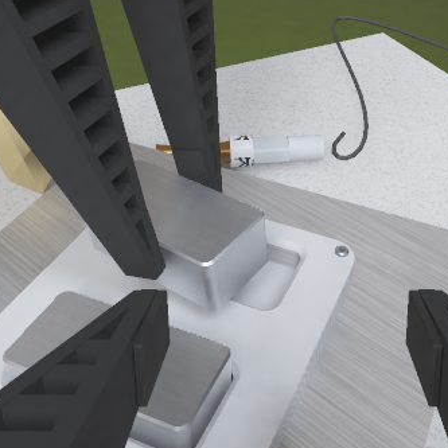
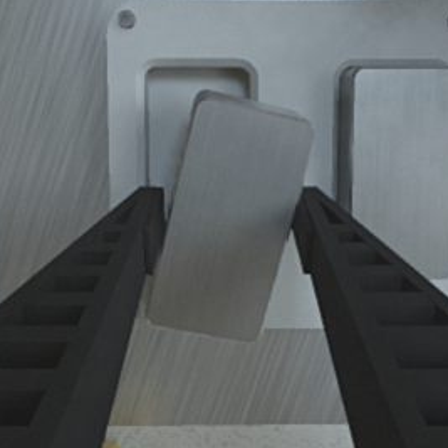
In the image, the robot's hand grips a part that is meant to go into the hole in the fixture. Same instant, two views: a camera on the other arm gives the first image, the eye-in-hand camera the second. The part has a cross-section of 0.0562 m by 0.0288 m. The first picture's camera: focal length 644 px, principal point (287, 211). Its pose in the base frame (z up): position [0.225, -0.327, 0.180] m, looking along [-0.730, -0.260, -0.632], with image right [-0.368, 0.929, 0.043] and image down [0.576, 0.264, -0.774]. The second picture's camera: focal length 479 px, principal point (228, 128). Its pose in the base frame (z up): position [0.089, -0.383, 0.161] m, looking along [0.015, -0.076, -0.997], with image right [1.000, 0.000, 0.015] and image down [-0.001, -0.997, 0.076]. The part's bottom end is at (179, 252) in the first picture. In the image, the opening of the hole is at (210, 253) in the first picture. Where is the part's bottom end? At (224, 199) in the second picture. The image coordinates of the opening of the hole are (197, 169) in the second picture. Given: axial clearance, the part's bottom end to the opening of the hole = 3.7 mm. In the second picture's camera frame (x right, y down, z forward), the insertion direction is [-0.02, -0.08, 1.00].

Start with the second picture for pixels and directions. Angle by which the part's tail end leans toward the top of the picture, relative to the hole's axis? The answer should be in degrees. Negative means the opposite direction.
-5.0

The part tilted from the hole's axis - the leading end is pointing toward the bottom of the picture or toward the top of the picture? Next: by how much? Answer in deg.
5.0° up
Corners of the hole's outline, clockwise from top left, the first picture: (159, 206), (304, 249), (271, 308), (114, 257)
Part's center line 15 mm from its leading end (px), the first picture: (171, 218)
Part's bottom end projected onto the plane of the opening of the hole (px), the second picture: (224, 196)
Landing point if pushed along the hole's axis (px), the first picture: (180, 260)
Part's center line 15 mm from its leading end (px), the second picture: (228, 219)
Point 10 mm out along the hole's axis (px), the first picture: (209, 231)

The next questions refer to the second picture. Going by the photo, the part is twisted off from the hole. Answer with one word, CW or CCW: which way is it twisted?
CW

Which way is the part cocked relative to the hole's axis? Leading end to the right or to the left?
Left

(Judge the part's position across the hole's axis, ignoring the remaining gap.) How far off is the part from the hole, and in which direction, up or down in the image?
7.7 mm down

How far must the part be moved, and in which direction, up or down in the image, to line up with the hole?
7.7 mm up
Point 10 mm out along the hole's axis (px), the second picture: (195, 176)

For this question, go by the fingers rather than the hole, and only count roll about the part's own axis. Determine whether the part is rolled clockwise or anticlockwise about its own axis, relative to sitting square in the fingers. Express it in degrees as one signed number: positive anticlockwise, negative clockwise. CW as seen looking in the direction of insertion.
-13.9
